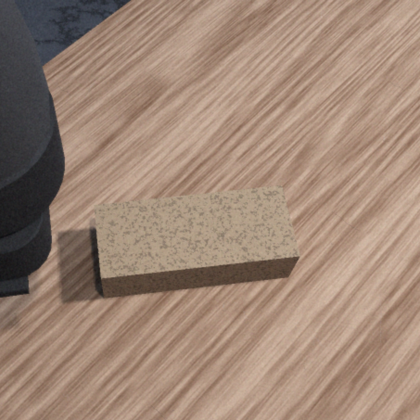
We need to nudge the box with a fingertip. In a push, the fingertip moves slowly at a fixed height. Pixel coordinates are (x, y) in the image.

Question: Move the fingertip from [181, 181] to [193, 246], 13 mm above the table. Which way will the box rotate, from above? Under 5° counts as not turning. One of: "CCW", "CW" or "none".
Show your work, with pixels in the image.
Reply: In the image, it goes mostly down.
The center of mass is at [192, 241].
The push's line passes through the center of mass.
Pushing down, through the center of mass, slides it with almost no turn.
Answer: none
